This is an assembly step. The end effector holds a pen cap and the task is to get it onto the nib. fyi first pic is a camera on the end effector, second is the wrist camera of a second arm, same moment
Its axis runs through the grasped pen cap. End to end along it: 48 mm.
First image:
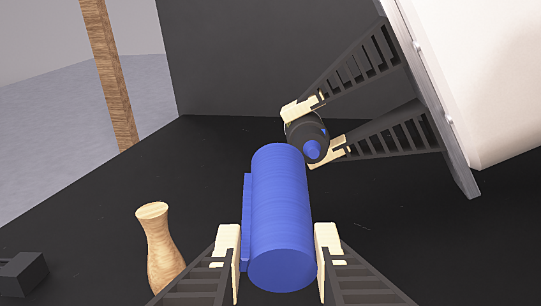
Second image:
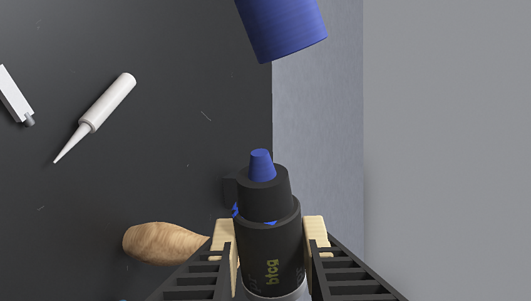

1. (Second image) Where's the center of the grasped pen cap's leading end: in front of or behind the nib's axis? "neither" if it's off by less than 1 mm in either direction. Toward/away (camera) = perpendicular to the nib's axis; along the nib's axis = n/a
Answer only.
behind
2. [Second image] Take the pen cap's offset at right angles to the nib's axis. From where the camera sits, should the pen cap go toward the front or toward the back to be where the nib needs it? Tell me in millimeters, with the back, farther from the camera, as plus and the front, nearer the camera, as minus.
-12.3 mm
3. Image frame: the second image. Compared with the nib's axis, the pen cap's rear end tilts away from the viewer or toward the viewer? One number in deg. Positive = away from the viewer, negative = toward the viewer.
10
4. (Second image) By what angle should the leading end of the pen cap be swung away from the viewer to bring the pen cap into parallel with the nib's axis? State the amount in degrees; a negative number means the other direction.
10
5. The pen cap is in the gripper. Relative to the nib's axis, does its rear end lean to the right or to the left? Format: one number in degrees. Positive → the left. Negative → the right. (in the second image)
16
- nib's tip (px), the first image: [313, 153]
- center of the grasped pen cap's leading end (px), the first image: [277, 163]
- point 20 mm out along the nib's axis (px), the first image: [320, 170]
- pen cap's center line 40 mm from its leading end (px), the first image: [281, 250]
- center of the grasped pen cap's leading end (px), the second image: [293, 50]
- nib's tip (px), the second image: [259, 152]
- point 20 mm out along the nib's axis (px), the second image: [251, 78]
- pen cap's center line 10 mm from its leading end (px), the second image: [279, 13]
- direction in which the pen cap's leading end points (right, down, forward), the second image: [0.37, 0.89, 0.26]
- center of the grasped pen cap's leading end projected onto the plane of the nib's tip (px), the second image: [298, 129]
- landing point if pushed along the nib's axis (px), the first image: [275, 144]
